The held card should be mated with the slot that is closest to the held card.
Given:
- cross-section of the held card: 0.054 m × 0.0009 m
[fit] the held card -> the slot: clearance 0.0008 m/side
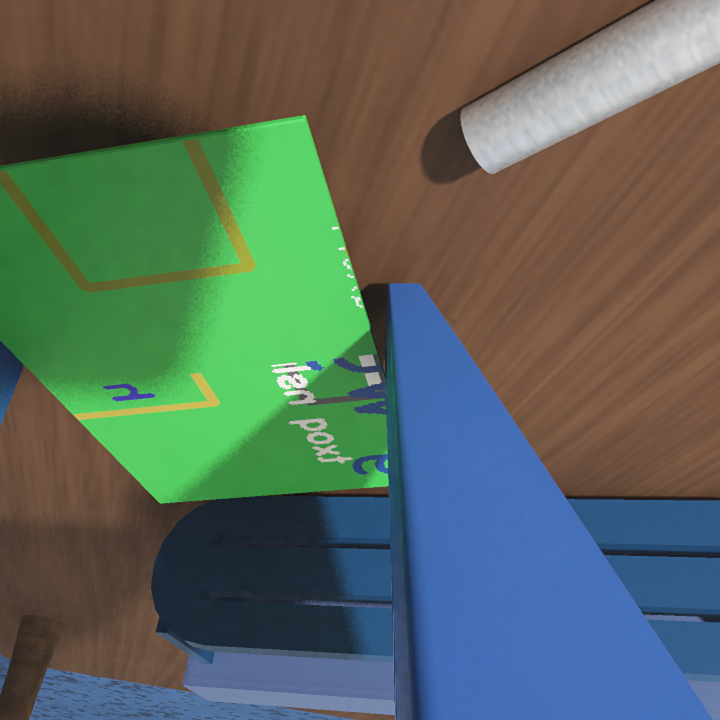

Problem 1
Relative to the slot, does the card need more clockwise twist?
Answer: Yes.
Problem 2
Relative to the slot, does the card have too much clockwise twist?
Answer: No.
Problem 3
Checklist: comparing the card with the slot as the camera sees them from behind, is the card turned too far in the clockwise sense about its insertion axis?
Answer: No
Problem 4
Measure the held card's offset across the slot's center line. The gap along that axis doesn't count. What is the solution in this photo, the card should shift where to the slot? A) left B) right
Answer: B
